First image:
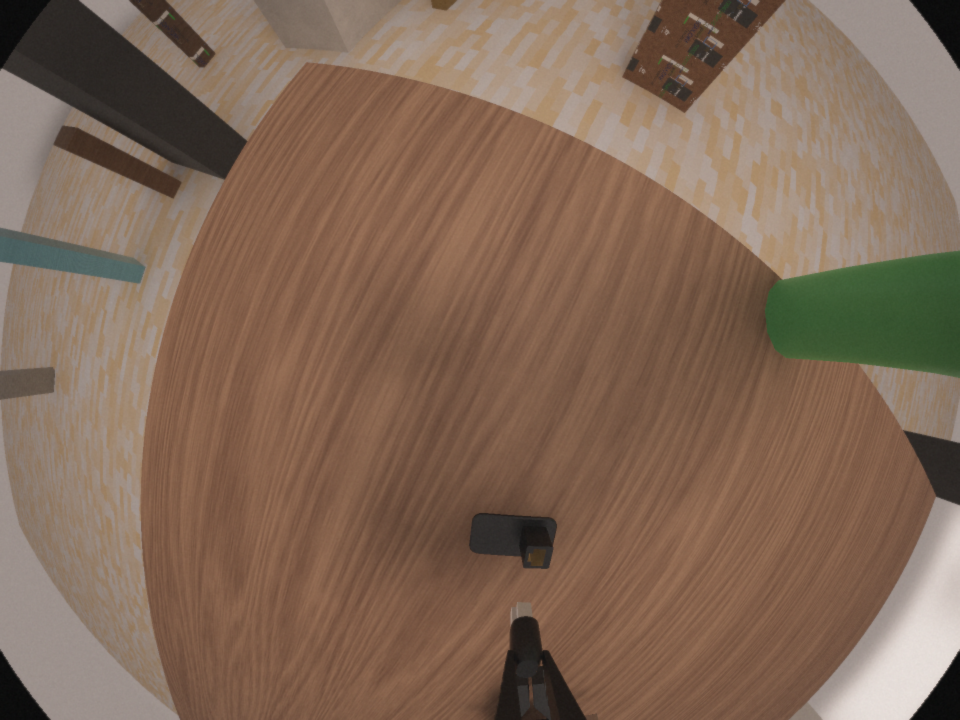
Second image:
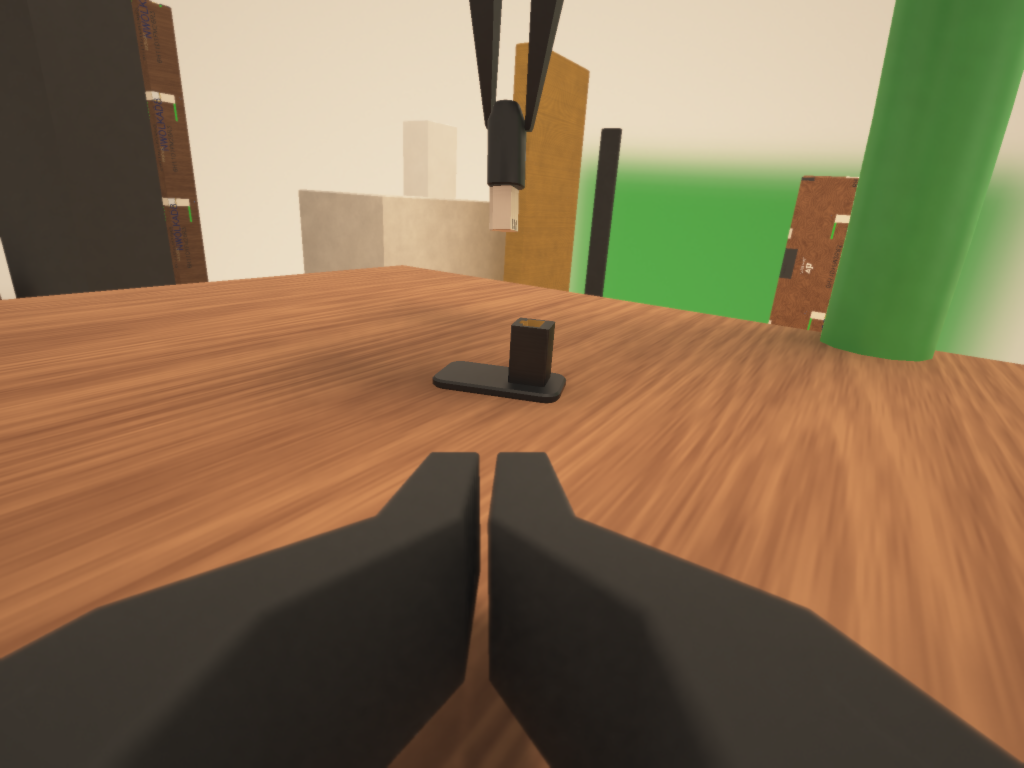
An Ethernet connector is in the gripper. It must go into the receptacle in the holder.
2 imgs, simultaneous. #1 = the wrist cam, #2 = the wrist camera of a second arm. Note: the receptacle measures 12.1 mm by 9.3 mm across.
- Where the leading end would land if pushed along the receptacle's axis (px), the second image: (500, 325)
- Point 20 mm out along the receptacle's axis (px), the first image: (543, 578)
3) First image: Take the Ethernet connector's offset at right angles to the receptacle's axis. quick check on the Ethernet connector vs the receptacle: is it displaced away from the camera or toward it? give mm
away from the camera, 6.2 mm
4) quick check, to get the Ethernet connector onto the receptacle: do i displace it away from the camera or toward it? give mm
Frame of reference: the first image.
toward the camera, 6.2 mm
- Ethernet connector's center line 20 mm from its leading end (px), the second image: (506, 172)
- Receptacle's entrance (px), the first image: (538, 557)
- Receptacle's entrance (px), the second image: (533, 323)
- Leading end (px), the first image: (522, 610)
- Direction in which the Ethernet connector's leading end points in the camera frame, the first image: [0.06, 0.07, 1.00]
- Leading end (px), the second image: (505, 230)
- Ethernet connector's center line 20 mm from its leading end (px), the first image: (524, 636)
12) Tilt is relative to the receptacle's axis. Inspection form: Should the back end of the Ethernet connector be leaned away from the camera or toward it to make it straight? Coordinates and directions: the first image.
The back end should be leaned 7° away from the camera.
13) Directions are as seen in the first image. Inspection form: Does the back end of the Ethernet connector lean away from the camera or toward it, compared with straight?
The back end leans 7° toward the camera.
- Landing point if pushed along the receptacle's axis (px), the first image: (516, 570)
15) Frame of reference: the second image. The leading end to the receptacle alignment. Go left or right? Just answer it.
Right
